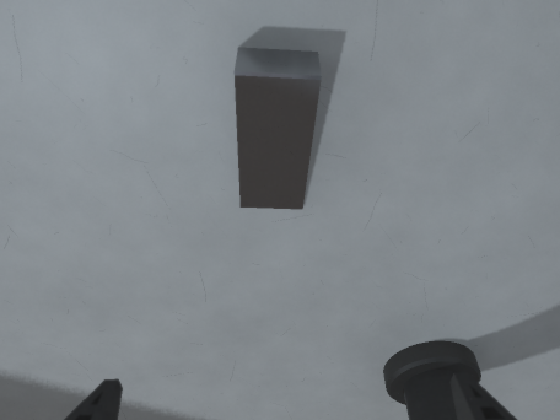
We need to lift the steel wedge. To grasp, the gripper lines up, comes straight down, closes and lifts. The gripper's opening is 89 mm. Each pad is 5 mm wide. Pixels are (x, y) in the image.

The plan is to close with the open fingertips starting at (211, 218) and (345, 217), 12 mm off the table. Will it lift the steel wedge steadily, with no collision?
No.
